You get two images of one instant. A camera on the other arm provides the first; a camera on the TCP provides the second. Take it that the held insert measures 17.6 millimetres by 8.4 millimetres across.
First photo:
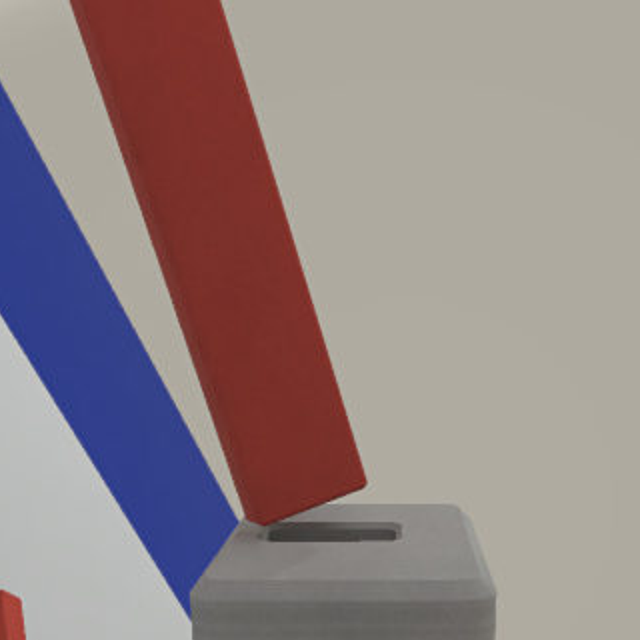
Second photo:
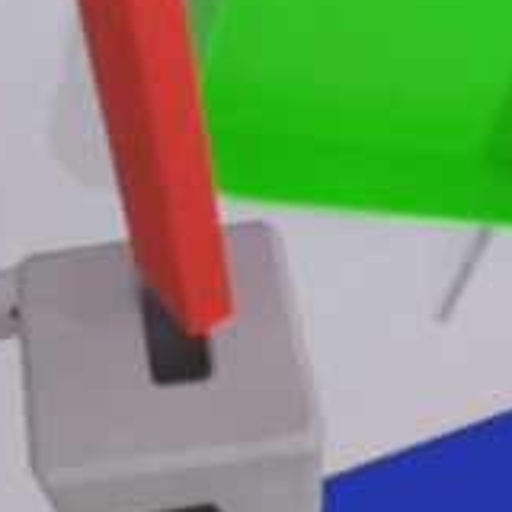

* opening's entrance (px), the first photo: [331, 531]
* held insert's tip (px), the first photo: [308, 504]
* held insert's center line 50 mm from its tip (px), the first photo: [196, 157]
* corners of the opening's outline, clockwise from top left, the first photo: [270, 523], [395, 523], [396, 539], [261, 539]
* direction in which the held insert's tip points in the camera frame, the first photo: [0.28, 0.93, 0.22]
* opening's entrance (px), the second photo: [172, 320]
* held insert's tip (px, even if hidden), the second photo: [183, 289]
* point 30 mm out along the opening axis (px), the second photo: [155, 242]
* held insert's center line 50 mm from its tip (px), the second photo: [138, 55]
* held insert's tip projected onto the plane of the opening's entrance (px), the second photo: [185, 297]
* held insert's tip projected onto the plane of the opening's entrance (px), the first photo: [308, 526]
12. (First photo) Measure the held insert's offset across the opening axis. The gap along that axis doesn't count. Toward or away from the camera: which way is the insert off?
Away from the camera
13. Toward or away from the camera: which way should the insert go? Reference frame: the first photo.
Toward the camera
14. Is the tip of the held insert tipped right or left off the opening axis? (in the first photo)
right
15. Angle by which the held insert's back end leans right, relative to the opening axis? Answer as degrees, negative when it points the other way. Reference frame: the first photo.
-16
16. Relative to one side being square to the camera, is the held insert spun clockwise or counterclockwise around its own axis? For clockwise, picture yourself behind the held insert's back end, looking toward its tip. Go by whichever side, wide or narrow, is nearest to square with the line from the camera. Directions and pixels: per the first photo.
counterclockwise
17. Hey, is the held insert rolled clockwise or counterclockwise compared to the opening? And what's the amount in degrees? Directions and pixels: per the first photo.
counterclockwise, 25°
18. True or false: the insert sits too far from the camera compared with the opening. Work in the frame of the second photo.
True
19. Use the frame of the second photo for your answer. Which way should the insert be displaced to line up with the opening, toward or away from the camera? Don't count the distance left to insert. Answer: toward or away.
toward
